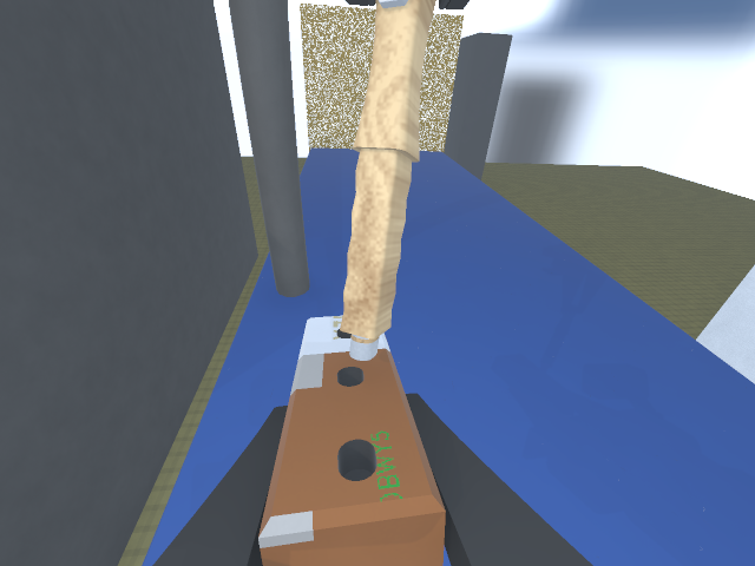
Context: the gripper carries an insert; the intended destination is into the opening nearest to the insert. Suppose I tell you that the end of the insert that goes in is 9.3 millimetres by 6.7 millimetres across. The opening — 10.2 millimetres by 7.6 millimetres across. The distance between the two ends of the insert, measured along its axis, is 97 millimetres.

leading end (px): [363, 354]
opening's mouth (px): [350, 376]
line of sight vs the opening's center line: 57.9 deg
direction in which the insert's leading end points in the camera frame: [-0.12, 0.97, 0.21]
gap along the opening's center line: 6.2 mm
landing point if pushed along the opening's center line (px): [364, 373]

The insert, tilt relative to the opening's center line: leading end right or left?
left

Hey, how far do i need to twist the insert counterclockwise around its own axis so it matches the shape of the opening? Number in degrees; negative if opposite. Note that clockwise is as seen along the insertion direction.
30.8

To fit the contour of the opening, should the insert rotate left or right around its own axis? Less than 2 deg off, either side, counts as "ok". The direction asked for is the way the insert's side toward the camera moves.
right

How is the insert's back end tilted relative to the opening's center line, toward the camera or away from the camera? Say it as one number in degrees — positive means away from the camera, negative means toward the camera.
3.4

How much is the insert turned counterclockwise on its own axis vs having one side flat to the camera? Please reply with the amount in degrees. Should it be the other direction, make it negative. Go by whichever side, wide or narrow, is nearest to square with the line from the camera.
-23.1
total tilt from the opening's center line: 9.2 deg
